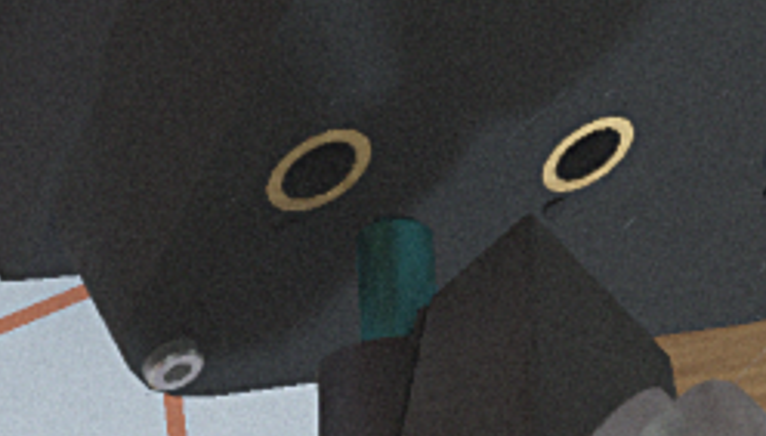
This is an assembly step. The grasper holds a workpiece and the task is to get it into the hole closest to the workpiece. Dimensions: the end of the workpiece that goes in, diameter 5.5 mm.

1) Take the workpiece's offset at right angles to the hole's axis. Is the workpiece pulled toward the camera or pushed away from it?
pushed
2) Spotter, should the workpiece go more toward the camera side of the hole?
Yes
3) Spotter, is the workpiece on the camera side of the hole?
No
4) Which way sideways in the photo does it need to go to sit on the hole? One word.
left
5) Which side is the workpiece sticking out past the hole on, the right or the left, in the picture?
right
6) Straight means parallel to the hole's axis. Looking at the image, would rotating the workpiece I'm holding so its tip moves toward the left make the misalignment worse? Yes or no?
No
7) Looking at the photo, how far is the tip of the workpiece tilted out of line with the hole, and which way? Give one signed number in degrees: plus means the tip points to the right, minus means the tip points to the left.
26°
